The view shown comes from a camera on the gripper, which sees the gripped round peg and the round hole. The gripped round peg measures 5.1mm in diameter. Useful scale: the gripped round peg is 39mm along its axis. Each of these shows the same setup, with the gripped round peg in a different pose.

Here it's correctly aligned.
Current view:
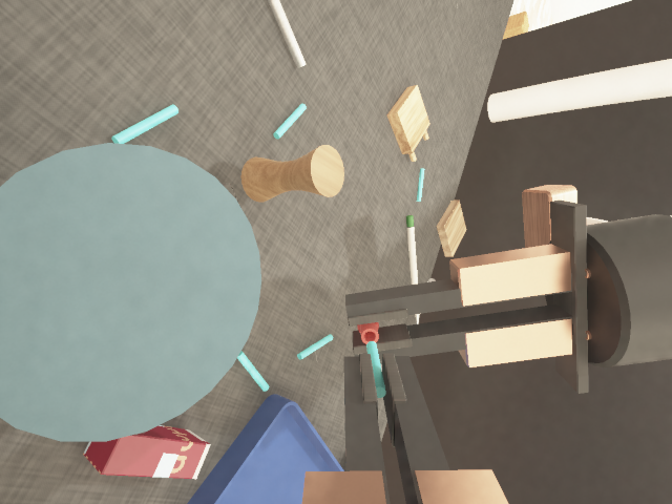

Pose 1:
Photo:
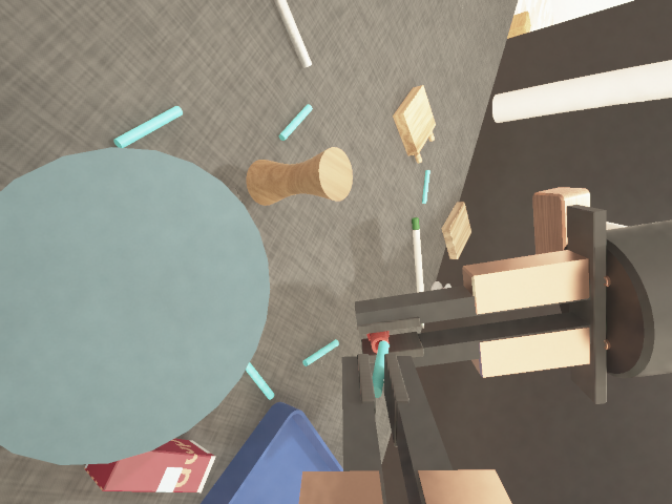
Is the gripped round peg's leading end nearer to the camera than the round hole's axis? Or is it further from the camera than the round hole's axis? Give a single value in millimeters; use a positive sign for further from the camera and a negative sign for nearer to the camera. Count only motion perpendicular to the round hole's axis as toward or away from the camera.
-2
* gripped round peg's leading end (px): (383, 345)

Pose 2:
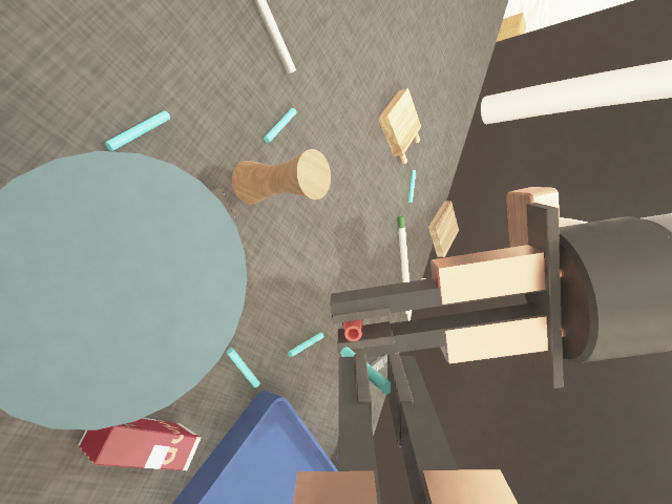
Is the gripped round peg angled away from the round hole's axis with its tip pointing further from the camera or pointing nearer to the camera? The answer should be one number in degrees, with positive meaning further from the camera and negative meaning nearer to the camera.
4
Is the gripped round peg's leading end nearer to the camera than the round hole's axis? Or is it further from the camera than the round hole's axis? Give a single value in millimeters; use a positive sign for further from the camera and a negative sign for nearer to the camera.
0
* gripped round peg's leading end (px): (345, 352)
